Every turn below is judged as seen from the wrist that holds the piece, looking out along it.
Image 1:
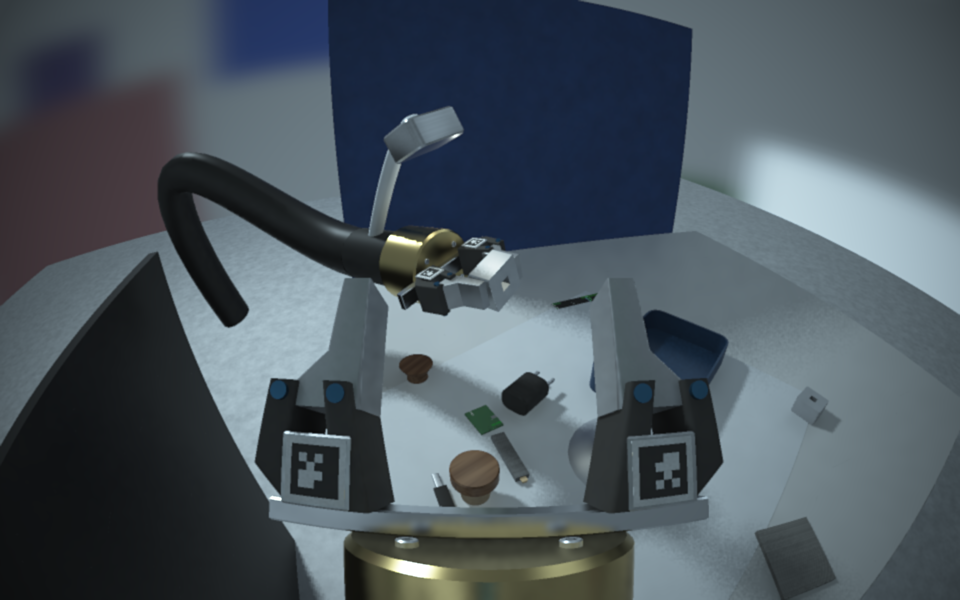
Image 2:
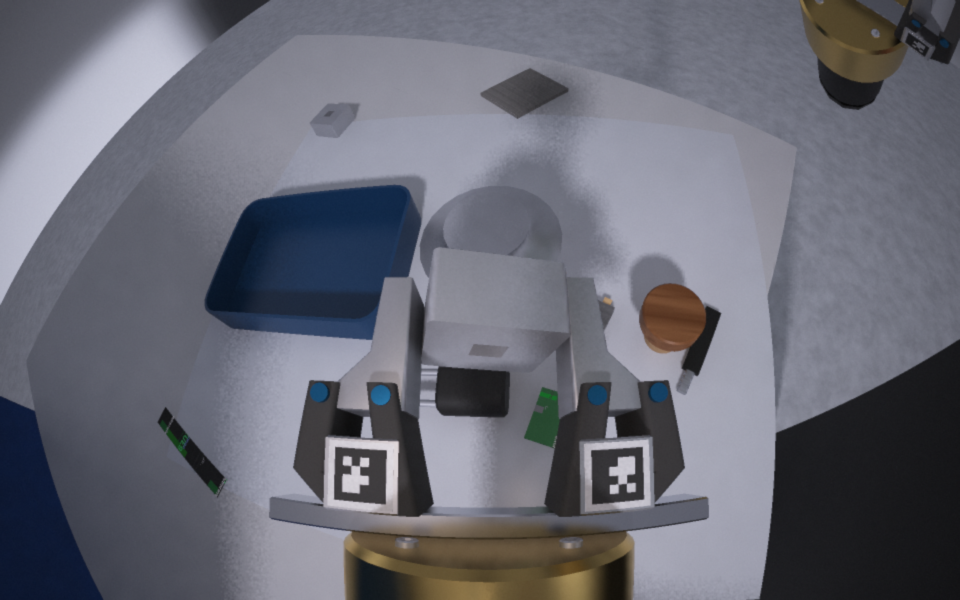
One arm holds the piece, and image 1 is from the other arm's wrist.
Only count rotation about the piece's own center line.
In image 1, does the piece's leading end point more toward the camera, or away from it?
toward
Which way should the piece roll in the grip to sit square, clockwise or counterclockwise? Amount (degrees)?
counterclockwise, 12 deg
